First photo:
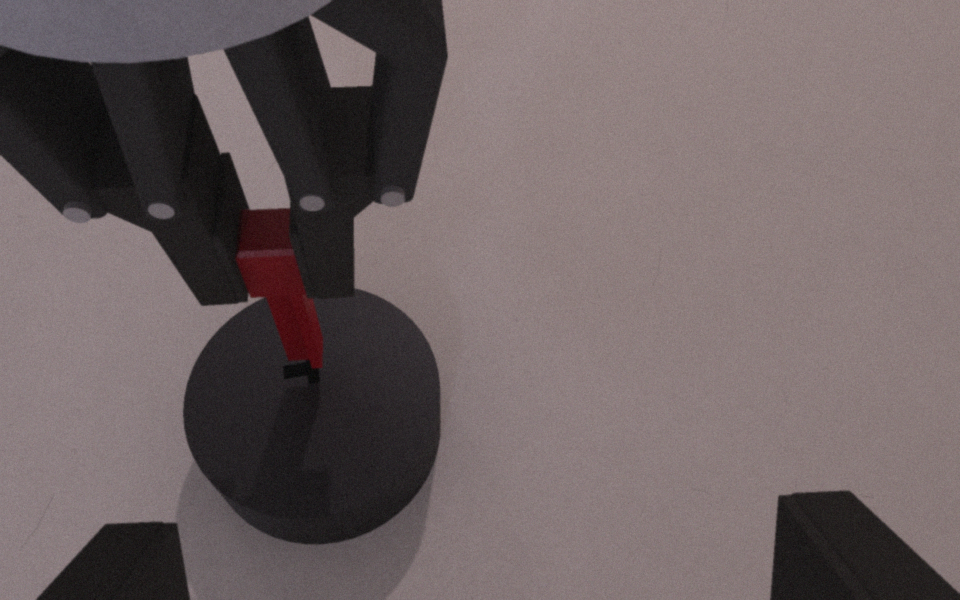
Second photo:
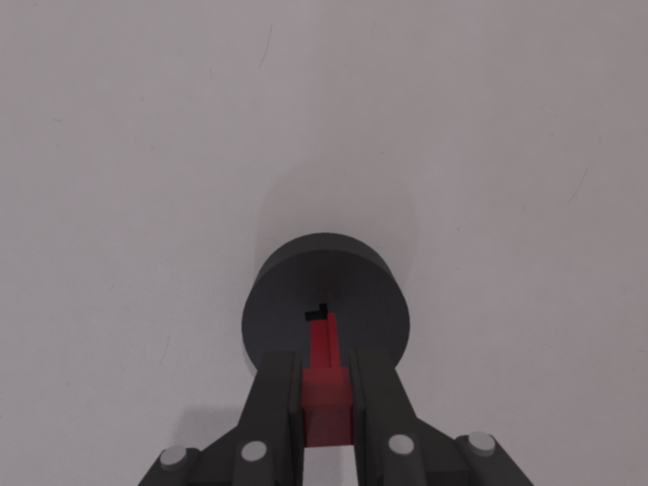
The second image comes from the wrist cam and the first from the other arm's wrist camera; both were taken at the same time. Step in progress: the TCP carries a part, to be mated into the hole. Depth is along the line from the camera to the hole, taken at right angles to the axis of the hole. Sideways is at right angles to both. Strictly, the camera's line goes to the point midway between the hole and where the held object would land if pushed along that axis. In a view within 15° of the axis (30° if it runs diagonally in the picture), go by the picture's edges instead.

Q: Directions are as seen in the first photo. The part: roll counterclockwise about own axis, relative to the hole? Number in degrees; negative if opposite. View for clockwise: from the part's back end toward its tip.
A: -6.1
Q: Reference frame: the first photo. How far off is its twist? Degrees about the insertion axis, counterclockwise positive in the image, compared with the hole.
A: -6.1
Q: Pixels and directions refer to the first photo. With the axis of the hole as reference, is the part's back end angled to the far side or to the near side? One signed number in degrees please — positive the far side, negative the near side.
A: +0.7
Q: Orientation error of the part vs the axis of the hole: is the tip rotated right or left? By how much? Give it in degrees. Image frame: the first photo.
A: left, 0.8 degrees
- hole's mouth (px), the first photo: [301, 369]
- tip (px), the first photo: [305, 353]
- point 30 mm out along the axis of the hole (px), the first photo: [282, 319]
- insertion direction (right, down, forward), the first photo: [-0.03, 0.52, 0.85]
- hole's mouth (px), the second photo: [316, 315]
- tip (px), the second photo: [323, 324]
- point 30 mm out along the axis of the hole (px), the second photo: [316, 353]
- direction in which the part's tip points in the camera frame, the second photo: [-0.02, -0.26, 0.97]
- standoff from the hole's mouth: 9.0 mm
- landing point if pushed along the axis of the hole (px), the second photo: [323, 314]
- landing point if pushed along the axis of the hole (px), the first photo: [310, 367]
